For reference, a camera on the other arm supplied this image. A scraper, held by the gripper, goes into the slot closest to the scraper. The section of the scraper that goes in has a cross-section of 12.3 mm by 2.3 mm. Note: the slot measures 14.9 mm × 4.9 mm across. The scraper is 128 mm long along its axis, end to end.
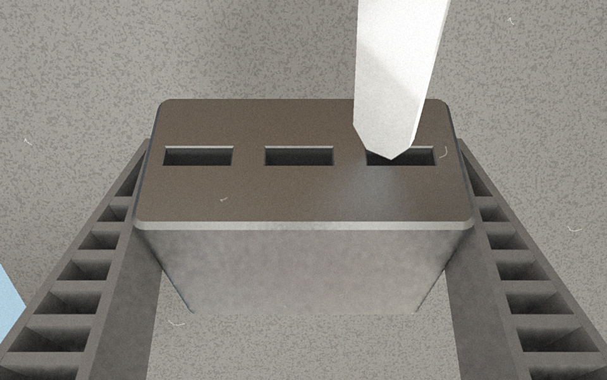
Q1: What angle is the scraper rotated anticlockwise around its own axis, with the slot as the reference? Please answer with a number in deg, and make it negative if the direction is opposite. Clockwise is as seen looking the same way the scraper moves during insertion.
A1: -29

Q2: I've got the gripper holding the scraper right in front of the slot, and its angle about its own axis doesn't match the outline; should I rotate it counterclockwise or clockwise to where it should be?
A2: Rotate it 29° counterclockwise.

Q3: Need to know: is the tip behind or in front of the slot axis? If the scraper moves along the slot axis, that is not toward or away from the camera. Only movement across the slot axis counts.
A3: in front

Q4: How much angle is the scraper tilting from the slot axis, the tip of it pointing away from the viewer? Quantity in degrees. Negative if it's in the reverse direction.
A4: 8

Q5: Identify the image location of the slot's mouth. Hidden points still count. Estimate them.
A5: x=400, y=155

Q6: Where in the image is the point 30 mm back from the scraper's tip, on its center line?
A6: x=394, y=54

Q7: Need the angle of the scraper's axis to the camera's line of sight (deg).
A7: 31°

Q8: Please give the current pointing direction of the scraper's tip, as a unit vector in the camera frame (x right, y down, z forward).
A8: [0.07, 0.44, 0.89]

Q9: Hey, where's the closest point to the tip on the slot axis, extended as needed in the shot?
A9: x=401, y=152

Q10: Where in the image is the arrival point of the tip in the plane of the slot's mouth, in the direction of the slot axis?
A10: x=379, y=156

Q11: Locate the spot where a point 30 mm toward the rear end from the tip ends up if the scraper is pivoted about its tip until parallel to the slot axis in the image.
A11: x=406, y=37
